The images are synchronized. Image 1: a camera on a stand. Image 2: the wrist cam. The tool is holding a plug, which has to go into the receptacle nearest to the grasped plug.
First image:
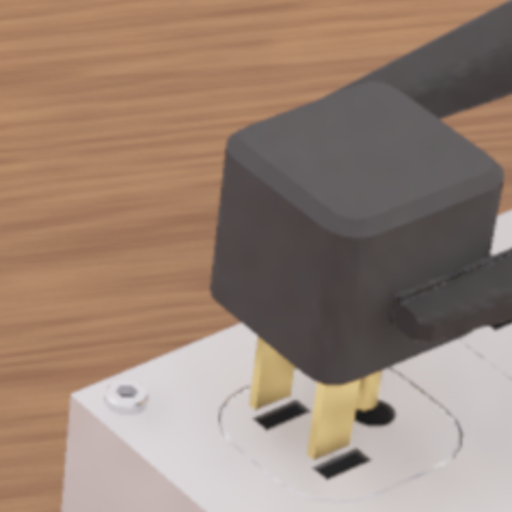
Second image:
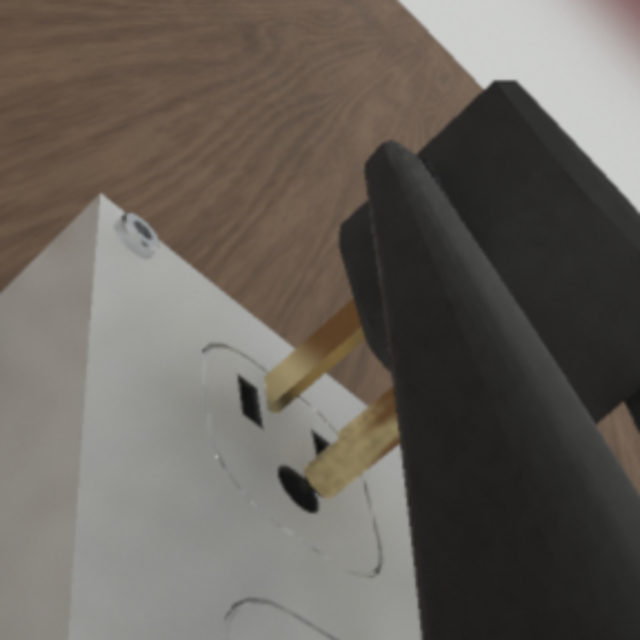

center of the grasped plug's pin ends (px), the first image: [327, 415]
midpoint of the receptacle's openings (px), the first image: [340, 426]
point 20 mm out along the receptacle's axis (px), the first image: [356, 313]
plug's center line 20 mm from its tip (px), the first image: [343, 301]
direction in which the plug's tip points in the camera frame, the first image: [0.02, 0.79, 0.61]
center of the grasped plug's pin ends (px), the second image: [310, 452]
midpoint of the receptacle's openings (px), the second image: [292, 456]
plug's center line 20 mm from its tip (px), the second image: [440, 342]
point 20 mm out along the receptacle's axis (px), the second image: [423, 346]
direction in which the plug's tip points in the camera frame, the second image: [-0.68, 0.68, 0.27]
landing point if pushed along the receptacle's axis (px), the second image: [302, 458]
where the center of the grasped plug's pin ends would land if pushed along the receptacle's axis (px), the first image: [326, 422]

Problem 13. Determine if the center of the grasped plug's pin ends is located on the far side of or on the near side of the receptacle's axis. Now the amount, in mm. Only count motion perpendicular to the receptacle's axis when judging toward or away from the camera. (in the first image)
0.5 mm to the far side

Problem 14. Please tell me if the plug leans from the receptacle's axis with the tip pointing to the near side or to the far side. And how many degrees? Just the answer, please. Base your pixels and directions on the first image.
0°

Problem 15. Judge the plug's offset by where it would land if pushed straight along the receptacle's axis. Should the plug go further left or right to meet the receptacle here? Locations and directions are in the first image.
right

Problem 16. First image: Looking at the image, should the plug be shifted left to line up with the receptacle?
No
